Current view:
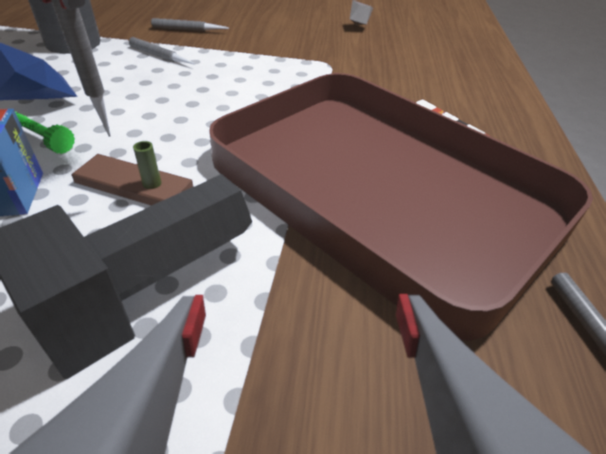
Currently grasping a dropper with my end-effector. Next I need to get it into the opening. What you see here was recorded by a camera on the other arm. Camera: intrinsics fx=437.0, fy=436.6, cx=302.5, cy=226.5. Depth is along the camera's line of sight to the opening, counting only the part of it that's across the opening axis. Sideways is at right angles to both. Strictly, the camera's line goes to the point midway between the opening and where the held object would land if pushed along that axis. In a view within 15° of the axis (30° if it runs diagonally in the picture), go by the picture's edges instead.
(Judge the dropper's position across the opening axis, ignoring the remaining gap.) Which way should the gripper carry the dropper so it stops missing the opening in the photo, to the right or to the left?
It should carry it to the right.
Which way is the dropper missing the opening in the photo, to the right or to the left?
It's missing it to the left.
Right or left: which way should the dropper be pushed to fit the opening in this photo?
It should be pushed to the right.
